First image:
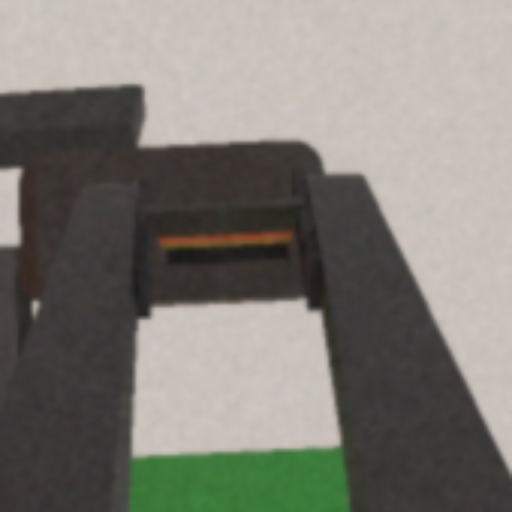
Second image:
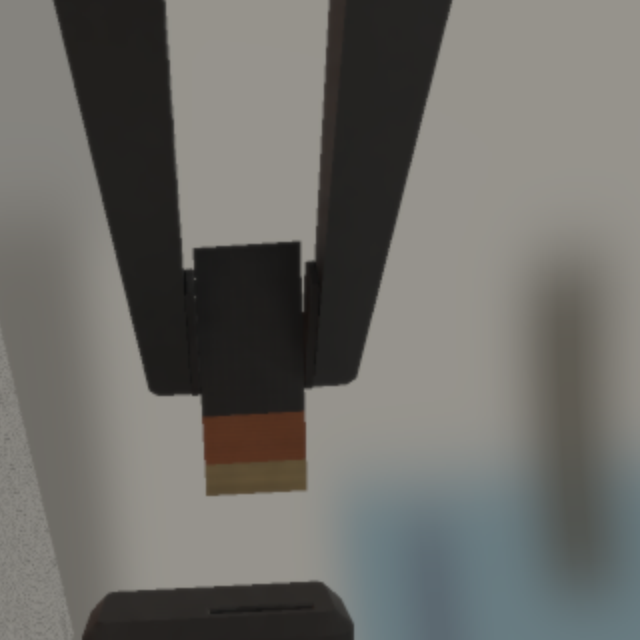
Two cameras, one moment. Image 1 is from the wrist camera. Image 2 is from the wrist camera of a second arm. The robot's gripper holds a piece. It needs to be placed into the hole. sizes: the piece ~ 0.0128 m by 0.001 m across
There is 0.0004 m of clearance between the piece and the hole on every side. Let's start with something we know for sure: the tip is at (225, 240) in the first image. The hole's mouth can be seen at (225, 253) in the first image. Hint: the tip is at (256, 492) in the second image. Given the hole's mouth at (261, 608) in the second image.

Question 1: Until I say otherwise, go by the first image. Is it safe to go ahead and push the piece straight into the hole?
Yes. It's lined up and straight, so push it straight in.
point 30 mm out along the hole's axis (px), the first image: (224, 225)
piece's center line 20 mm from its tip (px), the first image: (224, 218)
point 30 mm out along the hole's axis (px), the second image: (251, 377)
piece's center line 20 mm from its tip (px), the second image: (249, 331)
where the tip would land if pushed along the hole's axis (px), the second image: (261, 608)
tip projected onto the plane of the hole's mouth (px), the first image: (225, 253)
